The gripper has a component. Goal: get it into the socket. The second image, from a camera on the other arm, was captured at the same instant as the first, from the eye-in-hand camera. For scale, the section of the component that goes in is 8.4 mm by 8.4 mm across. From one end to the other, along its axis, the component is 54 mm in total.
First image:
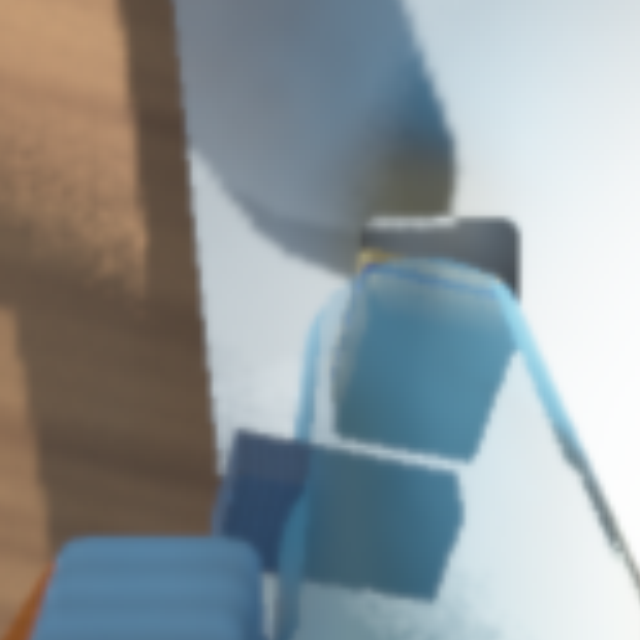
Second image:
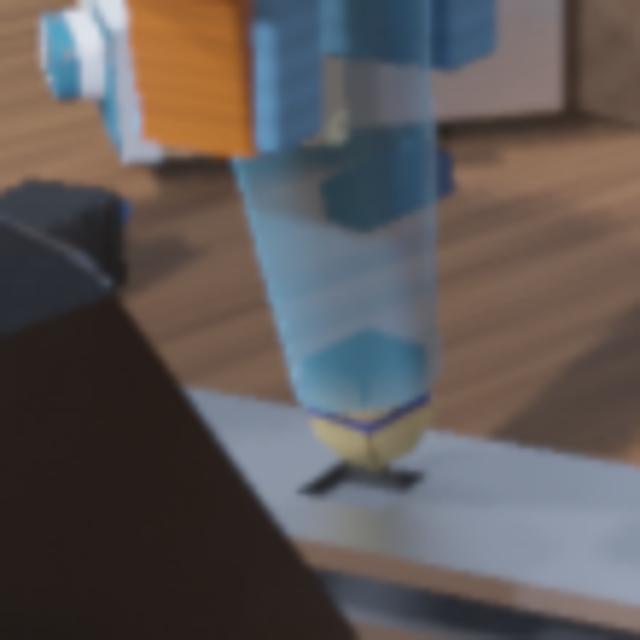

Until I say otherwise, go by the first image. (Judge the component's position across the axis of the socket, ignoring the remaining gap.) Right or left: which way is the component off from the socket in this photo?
It's off to the left.

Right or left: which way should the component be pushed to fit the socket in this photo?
It should be pushed to the right.

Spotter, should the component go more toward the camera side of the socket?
No

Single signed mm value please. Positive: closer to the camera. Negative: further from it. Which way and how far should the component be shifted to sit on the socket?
-1

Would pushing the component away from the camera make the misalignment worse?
No

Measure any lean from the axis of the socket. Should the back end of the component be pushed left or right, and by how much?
Left, 5°

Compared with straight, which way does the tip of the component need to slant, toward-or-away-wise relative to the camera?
Away from the camera

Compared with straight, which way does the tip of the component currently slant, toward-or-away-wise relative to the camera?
Toward the camera

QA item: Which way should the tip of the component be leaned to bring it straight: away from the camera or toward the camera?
The tip should be leaned 3° away from the camera.

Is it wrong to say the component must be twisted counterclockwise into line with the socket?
No

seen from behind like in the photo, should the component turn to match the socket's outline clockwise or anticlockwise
anticlockwise
